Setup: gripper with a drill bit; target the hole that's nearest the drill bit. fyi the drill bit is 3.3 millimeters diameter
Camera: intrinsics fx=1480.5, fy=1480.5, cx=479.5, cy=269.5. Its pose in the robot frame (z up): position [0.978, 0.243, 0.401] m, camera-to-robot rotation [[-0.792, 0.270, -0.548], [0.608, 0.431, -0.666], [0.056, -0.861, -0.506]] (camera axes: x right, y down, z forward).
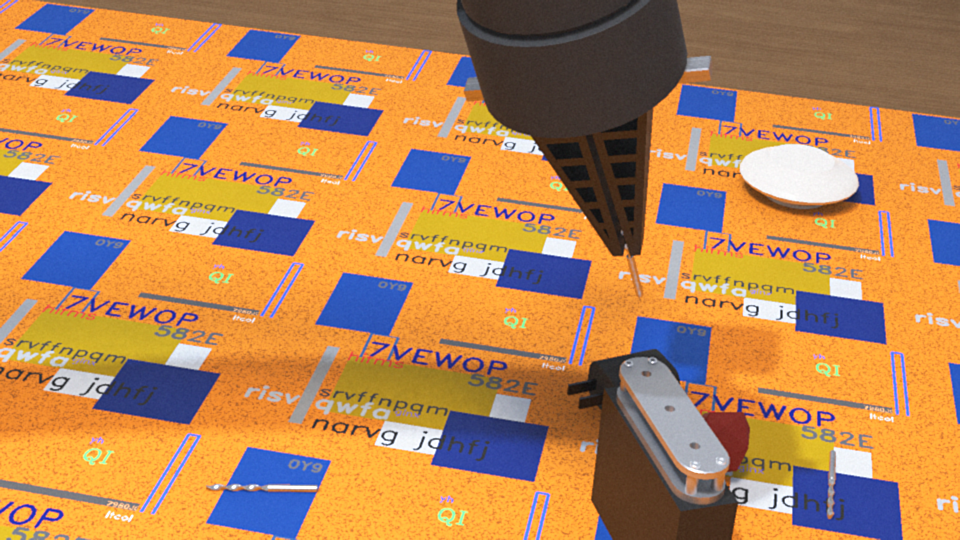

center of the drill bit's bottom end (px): (639, 295)
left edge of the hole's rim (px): (641, 373)
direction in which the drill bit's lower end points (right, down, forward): [0.25, 0.72, 0.64]
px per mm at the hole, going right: 2.3
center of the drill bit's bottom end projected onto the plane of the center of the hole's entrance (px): (629, 374)
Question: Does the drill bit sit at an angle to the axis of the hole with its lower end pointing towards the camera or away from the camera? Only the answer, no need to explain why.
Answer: away
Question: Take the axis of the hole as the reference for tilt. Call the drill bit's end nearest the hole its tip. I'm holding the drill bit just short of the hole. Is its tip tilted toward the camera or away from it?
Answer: Away from the camera.
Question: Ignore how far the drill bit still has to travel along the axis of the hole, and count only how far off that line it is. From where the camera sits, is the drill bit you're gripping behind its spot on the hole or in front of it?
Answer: In front
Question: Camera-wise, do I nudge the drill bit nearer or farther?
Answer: farther
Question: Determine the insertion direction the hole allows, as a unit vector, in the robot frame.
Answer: [0.00, 0.00, -1.00]
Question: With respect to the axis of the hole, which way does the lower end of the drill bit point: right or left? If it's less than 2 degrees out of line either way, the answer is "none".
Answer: right
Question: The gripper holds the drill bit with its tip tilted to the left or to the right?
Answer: The tip is tilted to the right.
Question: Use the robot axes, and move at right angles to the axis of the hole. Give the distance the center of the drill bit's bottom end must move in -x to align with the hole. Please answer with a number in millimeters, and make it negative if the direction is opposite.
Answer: 7.0
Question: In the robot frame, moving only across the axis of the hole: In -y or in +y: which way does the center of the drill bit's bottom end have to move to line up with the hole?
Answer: +y
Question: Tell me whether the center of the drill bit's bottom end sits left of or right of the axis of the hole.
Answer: left
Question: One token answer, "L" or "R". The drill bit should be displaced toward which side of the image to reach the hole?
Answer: R
